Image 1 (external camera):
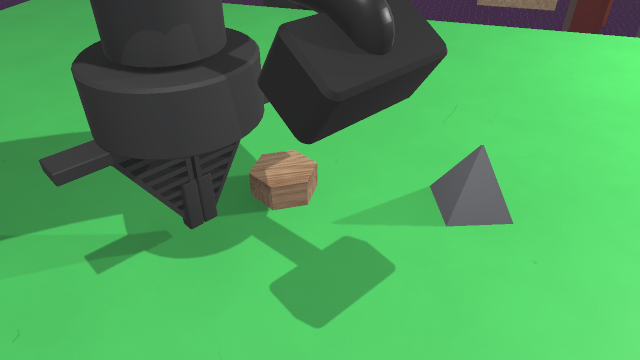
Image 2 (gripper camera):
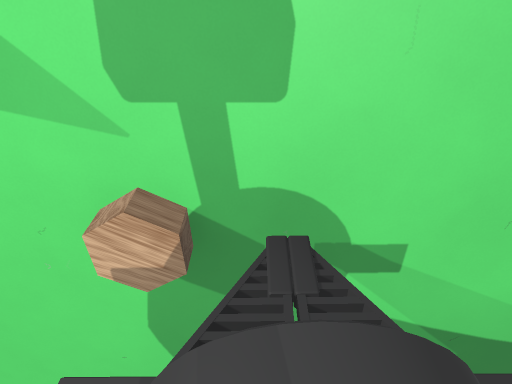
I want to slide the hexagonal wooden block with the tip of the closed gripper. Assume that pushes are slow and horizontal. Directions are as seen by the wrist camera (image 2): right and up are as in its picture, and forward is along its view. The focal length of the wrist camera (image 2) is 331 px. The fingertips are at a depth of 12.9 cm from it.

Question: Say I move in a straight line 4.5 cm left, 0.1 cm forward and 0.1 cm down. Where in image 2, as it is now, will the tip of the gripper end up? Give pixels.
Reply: [172, 244]

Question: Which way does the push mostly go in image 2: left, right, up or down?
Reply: left

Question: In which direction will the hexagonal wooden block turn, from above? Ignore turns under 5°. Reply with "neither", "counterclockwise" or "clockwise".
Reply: neither
